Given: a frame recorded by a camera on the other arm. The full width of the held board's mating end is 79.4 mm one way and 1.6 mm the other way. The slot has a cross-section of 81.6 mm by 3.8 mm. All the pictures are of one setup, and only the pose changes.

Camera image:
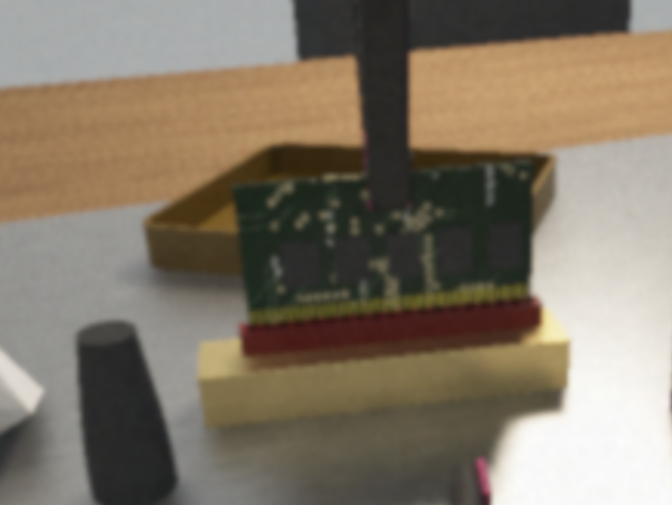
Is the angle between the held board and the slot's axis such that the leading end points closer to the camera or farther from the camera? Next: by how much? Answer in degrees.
0°
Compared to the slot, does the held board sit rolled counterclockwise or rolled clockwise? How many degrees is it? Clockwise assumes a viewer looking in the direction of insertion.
0°
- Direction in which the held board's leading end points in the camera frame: [0.04, 0.90, 0.44]

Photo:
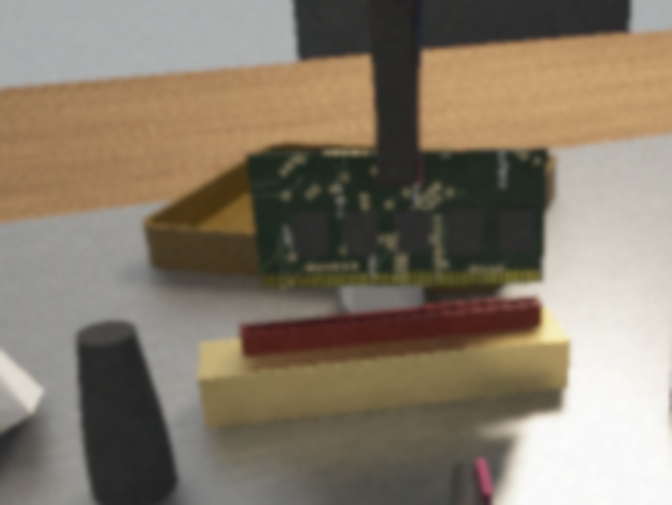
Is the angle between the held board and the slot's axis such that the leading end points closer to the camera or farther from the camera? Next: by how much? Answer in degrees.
Farther, 3°
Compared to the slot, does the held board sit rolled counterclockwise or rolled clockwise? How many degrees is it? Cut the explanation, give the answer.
Clockwise, 11°
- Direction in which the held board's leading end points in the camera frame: [0.03, 0.88, 0.48]

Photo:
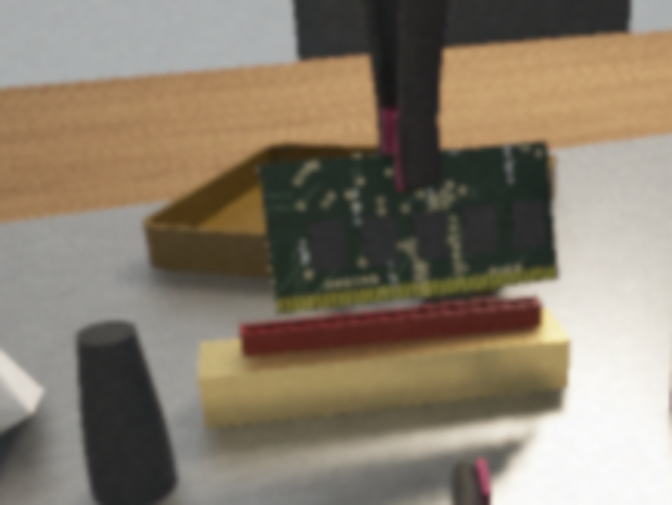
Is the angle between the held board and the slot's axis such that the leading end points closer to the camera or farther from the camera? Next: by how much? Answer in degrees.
Closer, 19°
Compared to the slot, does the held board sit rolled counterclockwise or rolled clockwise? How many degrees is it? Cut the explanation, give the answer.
Counterclockwise, 7°
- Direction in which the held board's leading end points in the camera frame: [0.11, 0.99, 0.12]

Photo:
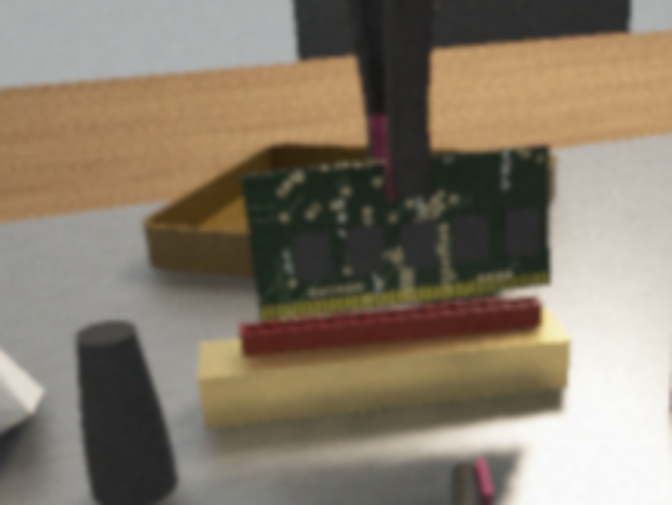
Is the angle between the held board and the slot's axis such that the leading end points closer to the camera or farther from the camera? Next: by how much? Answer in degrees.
Closer, 2°
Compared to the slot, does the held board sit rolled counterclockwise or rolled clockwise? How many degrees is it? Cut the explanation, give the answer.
Counterclockwise, 1°
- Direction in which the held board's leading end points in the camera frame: [0.06, 0.91, 0.40]

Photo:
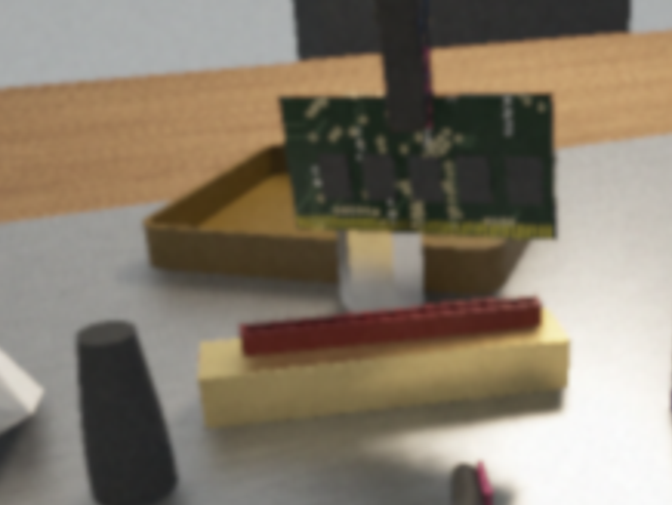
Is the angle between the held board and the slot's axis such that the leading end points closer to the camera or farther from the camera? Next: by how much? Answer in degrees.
Closer, 1°
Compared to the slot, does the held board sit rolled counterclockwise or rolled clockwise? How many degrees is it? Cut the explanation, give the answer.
Clockwise, 32°
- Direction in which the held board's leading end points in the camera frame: [0.09, 0.91, 0.42]

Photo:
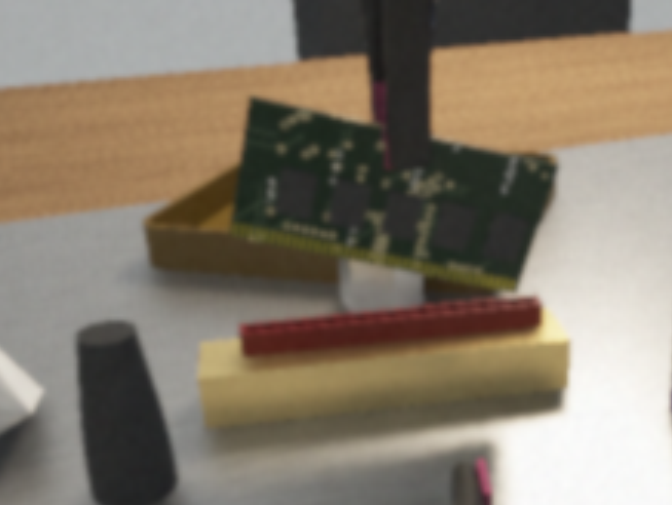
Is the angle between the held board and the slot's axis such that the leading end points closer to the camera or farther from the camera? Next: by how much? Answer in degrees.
Farther, 9°
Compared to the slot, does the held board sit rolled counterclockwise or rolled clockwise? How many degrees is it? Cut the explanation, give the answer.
Clockwise, 8°
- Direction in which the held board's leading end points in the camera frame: [-0.23, 0.81, 0.54]

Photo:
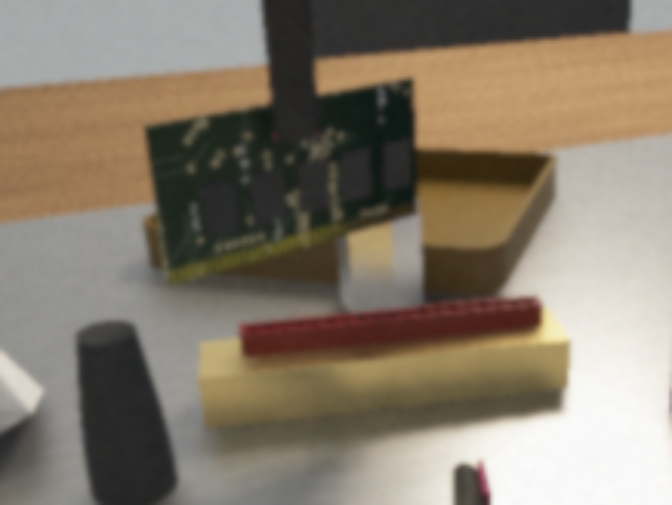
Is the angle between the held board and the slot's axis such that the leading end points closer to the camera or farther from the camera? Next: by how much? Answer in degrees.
0°
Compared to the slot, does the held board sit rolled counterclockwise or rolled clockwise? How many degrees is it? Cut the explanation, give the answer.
Counterclockwise, 31°
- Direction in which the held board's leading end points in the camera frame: [0.03, 0.90, 0.43]

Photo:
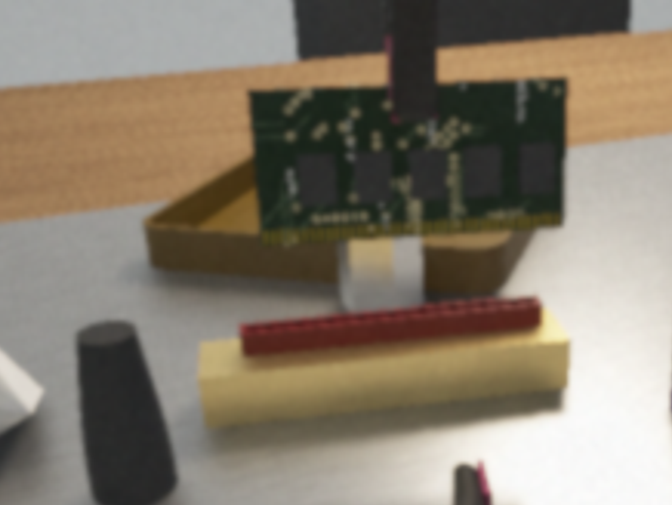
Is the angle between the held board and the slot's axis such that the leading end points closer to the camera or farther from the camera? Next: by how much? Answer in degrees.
Closer, 5°
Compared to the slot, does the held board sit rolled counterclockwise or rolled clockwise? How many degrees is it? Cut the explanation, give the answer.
Clockwise, 2°
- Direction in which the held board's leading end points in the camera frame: [0.03, 0.93, 0.37]
